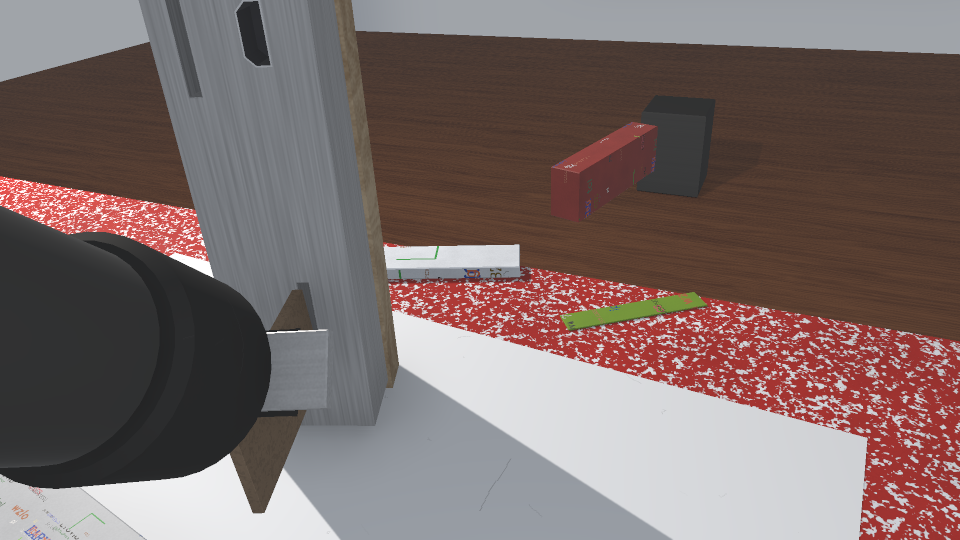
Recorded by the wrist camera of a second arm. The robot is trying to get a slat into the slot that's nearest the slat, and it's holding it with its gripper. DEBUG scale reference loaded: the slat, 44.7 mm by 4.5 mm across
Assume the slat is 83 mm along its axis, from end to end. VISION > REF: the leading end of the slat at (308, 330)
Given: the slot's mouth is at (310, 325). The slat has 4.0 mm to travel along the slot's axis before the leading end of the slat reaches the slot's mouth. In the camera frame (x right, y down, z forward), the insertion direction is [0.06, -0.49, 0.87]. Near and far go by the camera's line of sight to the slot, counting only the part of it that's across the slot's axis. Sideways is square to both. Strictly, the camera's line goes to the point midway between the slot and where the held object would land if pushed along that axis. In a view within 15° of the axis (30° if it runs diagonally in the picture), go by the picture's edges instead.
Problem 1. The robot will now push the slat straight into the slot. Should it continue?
No. Turn the slat 3° clockwise, as seen from its back end. Then push it straight in.

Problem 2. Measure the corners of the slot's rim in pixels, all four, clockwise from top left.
(296, 283), (308, 283), (324, 365), (313, 365)

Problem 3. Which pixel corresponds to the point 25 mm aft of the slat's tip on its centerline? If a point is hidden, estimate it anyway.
(291, 365)

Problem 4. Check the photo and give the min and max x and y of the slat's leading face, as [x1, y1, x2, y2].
[292, 289, 323, 369]

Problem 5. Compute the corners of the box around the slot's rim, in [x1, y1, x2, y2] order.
[296, 283, 324, 365]

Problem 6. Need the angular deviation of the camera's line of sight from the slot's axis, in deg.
38

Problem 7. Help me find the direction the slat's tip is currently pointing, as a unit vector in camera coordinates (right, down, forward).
[0.07, -0.52, 0.85]

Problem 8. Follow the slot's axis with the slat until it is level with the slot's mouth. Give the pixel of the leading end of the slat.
(310, 325)

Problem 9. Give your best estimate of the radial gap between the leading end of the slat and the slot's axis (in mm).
0.0
